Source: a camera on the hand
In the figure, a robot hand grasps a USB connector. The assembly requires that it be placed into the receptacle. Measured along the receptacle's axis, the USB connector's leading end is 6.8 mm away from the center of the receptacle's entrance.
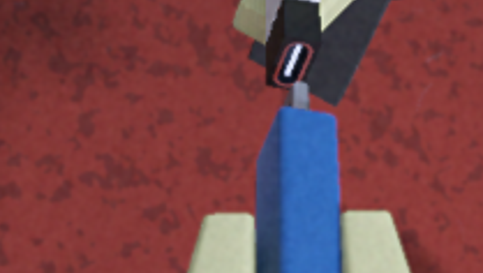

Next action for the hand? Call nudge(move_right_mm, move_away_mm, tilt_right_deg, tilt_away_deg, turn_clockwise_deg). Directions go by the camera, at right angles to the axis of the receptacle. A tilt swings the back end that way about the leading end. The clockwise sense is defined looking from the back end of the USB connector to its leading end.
nudge(-0.1, 0.2, 0, 0, 0)
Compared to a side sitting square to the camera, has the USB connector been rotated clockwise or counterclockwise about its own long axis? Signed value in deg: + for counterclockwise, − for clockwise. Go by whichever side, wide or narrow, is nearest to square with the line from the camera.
-16
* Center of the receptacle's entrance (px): x=292, y=64
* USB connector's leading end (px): x=294, y=99
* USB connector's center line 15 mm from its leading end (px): x=295, y=186
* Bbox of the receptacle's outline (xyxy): [277, 44, 309, 84]
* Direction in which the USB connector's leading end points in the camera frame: [-0.02, -0.80, 0.60]
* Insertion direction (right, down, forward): [-0.02, -0.80, 0.60]
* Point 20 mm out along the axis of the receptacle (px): x=295, y=176
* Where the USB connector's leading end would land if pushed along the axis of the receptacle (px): x=293, y=63
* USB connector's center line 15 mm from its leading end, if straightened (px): x=296, y=186
